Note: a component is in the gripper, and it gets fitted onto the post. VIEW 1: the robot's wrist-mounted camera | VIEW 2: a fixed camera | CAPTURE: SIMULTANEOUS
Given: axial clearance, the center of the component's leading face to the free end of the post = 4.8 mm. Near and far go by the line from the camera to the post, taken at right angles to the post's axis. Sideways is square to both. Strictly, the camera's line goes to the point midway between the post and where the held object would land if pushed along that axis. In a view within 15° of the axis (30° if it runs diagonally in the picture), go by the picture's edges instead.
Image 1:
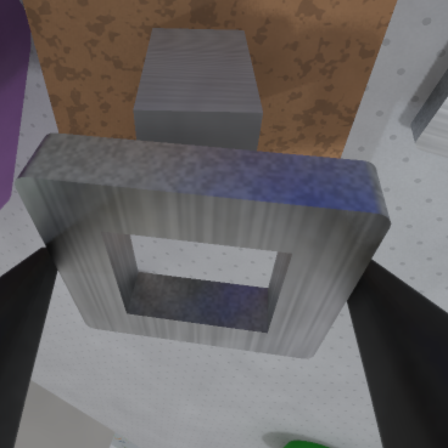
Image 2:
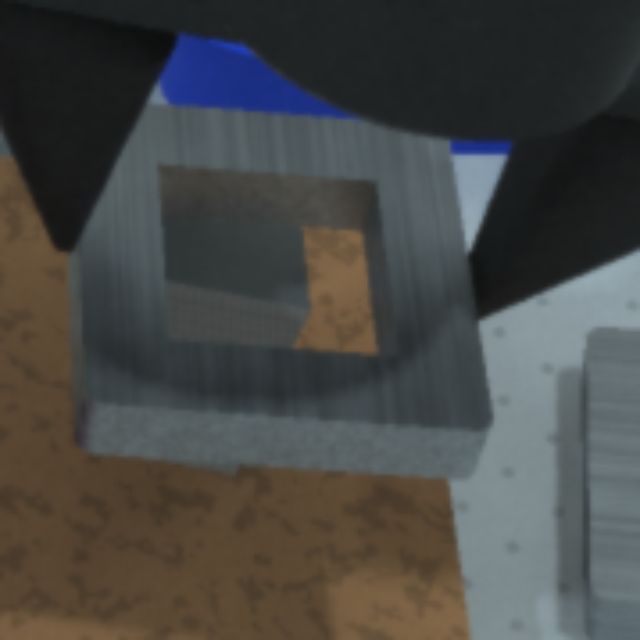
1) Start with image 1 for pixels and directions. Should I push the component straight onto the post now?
No. Swing the component's rear end 8 degrees right and 3 degrees closer to the camera, pivoting on its leading end. Shift the component 16.5 mm closer to the camera. Then push it straight on.
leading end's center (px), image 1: (202, 242)
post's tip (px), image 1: (196, 160)
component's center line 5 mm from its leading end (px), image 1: (198, 265)
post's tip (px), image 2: (233, 238)
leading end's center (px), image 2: (262, 308)
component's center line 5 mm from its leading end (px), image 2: (269, 282)
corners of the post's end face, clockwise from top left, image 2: (157, 170), (299, 199), (311, 309), (163, 280)
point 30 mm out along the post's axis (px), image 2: (304, 74)
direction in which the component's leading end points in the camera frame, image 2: [-0.13, 0.77, 0.63]
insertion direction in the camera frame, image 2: [-0.26, 0.78, 0.57]
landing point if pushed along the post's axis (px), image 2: (250, 334)
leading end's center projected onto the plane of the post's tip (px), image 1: (202, 223)
